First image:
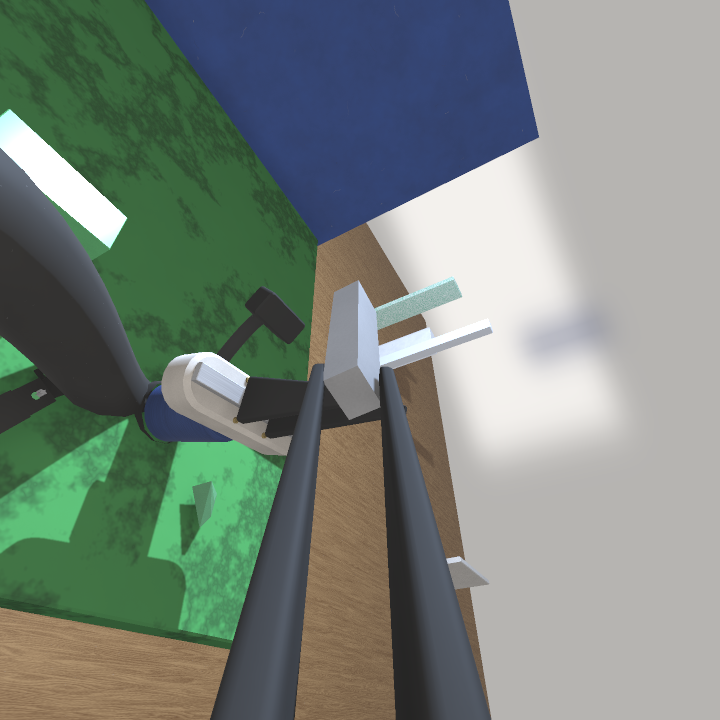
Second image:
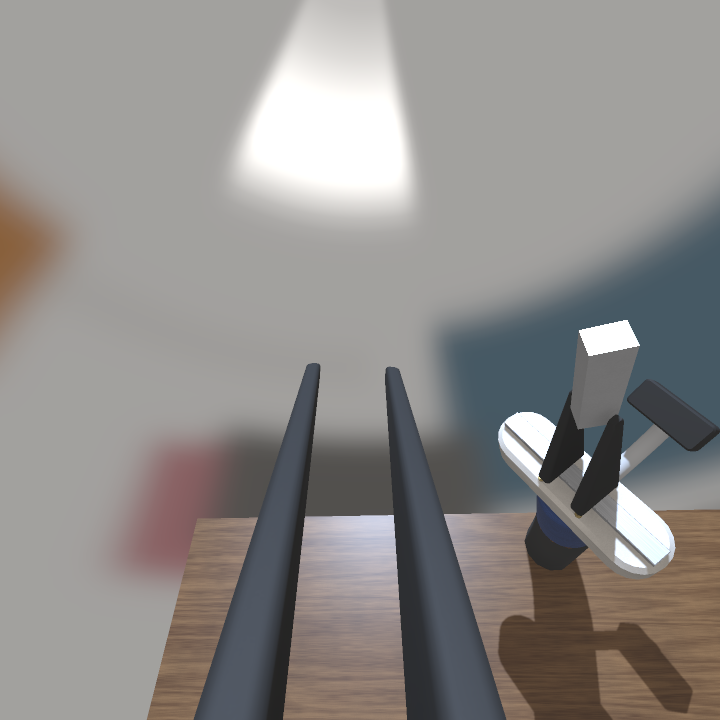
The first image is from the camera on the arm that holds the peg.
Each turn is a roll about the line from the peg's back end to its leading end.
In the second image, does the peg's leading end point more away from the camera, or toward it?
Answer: Toward

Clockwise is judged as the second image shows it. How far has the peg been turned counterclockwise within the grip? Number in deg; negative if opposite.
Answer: -31

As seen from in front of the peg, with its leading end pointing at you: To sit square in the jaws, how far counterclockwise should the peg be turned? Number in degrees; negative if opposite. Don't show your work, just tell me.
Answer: 31

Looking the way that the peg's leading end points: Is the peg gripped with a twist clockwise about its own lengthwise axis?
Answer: No
